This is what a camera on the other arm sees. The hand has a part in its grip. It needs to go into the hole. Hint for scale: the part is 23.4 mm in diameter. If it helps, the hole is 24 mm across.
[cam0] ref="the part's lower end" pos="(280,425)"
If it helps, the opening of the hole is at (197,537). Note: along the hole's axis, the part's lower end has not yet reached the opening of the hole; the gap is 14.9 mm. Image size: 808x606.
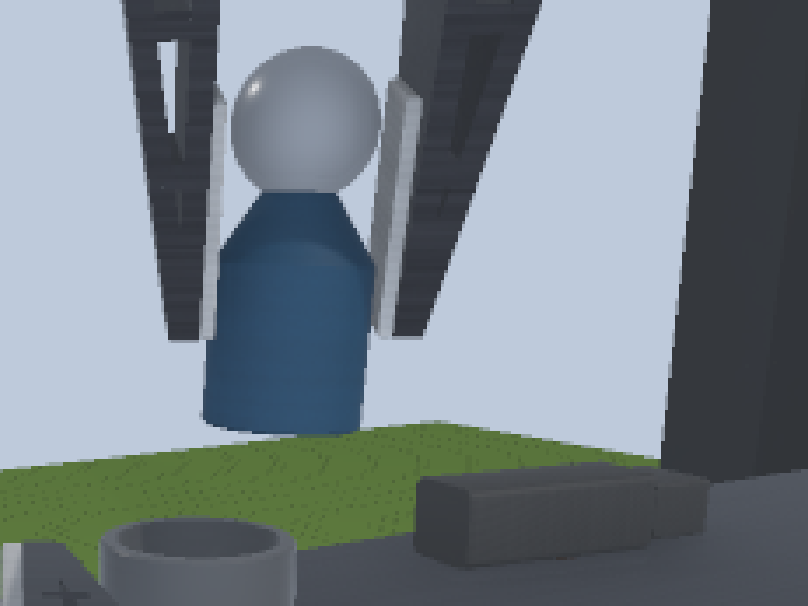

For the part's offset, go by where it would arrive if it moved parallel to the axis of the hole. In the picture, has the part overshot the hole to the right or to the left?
It has overshot to the right.
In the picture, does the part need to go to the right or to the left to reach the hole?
It needs to go to the left.
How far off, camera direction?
11 mm too far from the camera.
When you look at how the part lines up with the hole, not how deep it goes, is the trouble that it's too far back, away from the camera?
Yes
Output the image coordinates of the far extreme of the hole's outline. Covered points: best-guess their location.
(200,519)
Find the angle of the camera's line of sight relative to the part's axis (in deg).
82
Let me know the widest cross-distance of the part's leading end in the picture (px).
151
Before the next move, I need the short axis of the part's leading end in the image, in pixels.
20
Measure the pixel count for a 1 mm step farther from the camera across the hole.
1.6
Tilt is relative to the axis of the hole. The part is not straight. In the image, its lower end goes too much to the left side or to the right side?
left
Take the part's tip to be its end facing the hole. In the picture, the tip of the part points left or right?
left
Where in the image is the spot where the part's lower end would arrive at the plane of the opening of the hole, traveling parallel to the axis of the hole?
(276,522)
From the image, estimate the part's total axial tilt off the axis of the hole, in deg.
3
